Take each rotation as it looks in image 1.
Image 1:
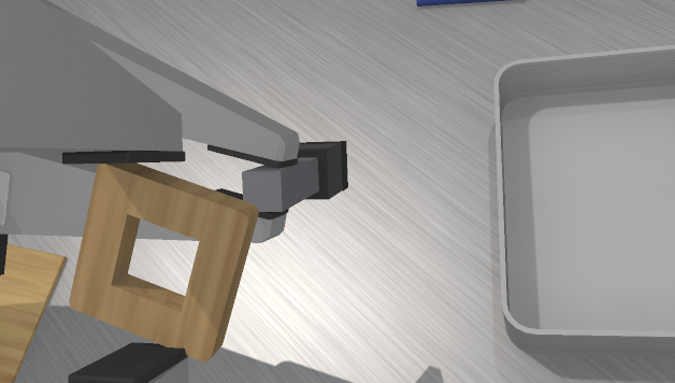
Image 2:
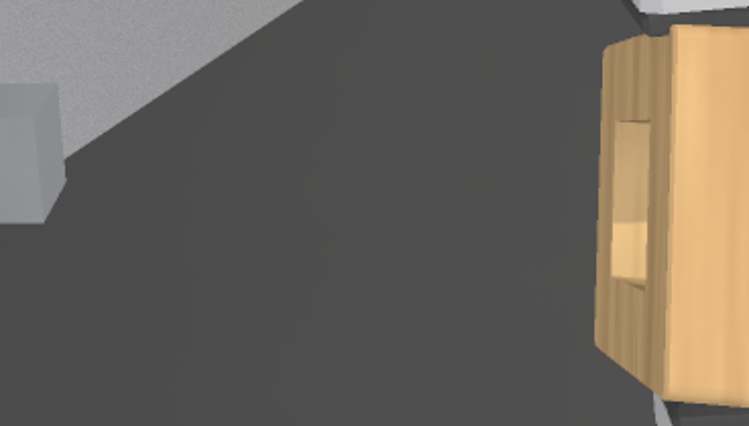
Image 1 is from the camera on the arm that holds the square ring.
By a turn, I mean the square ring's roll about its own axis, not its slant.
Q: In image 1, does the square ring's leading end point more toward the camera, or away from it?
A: away
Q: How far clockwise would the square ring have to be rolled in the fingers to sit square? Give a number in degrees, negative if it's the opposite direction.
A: -19.8
